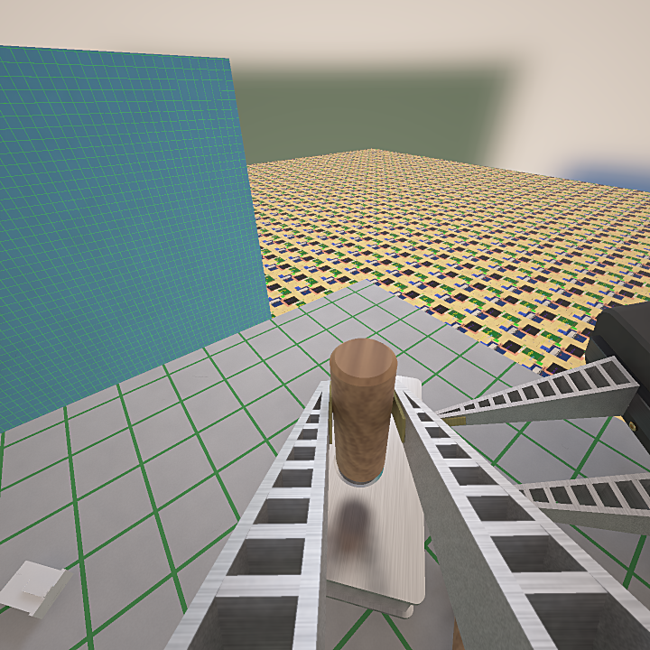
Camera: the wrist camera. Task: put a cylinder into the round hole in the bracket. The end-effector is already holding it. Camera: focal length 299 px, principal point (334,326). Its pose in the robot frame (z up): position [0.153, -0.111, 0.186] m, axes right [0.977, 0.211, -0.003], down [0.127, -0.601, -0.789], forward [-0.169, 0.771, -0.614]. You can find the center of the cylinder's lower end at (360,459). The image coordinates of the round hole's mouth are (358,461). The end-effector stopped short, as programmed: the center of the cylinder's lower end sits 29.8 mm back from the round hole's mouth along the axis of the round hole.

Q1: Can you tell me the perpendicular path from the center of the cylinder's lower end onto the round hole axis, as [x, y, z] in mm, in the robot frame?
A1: [-1.4, 14.6, 0.0]
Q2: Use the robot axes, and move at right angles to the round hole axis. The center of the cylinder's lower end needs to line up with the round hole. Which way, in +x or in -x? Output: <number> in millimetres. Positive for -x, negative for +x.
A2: +1.4
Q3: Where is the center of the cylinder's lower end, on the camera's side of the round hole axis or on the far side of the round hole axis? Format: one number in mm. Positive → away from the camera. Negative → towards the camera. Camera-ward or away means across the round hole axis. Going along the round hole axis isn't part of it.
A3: -14.7
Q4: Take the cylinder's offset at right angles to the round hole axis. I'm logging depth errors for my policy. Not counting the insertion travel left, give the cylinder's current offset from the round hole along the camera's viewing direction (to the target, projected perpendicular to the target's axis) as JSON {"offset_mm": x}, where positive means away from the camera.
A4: {"offset_mm": -14.7}
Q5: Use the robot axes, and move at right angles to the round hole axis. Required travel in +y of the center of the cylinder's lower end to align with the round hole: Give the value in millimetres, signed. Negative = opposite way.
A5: +14.6
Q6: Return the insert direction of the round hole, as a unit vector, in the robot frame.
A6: [0.00, 0.00, -1.00]
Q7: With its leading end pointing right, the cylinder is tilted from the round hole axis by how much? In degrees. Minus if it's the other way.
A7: +2
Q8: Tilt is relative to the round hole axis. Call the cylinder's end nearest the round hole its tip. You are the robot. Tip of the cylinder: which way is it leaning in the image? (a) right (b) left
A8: a
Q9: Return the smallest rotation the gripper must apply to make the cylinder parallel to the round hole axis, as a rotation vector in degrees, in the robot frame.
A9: [0, 2, 0]
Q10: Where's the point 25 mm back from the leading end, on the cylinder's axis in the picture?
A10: (361,425)
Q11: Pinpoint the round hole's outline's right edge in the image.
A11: (380,464)
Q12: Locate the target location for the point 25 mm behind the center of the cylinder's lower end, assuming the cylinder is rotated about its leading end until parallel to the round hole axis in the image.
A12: (363,425)
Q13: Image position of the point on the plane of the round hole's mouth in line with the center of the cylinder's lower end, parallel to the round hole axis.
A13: (357,490)
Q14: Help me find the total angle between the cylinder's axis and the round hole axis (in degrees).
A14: 2
